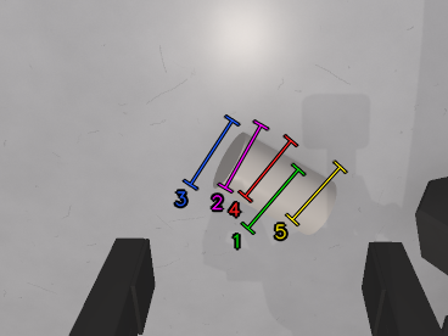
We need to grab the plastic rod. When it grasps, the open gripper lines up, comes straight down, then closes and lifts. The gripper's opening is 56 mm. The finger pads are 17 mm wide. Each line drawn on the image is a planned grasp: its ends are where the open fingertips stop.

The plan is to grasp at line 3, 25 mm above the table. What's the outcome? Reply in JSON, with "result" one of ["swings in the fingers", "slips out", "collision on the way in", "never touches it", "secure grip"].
{"result": "never touches it"}
